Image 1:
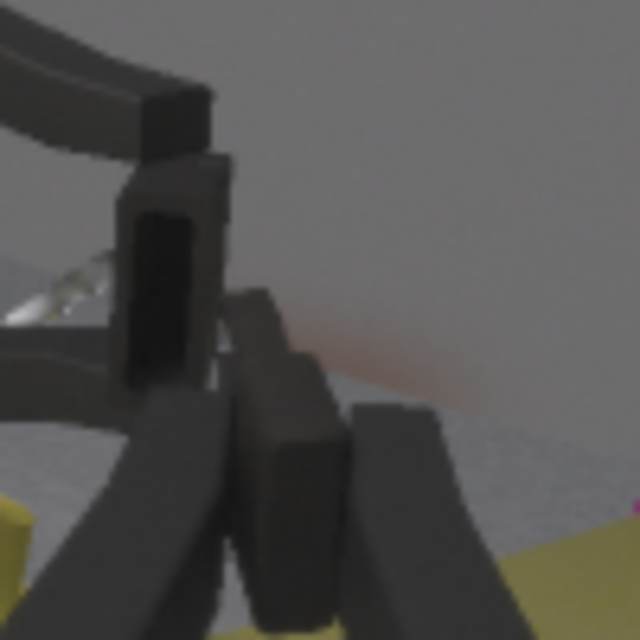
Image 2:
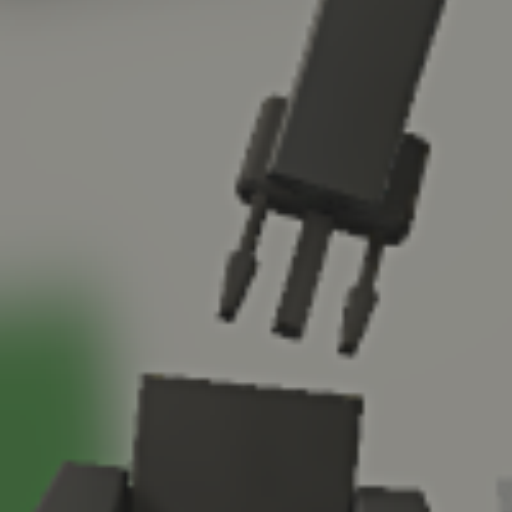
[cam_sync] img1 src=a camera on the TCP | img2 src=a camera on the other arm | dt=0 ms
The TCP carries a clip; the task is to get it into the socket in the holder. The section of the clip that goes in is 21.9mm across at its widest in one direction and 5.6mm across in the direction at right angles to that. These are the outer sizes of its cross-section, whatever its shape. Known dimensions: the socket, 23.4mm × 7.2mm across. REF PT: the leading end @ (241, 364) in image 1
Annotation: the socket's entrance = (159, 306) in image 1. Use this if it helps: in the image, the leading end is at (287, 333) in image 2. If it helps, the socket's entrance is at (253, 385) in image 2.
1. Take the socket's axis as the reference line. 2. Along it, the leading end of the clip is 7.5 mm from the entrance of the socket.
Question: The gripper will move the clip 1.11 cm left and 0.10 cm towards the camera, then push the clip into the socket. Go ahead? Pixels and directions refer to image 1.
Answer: No. Swing the clip's tail end 17° left and 6° towards the camera, pivoting on its leading end. Twist it 3° clockwise, as seen from its tail end. Then make that move, and push it straight in.
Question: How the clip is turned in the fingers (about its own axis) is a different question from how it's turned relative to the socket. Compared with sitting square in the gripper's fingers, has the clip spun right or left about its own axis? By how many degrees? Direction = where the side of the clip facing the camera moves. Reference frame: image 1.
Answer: 1° left
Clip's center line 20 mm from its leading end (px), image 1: (274, 462)
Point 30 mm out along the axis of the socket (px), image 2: (277, 158)
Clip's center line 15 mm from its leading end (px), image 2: (314, 237)
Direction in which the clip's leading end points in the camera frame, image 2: [-0.25, 0.84, -0.48]
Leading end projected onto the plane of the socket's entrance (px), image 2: (281, 387)
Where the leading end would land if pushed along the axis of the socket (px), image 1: (245, 342)
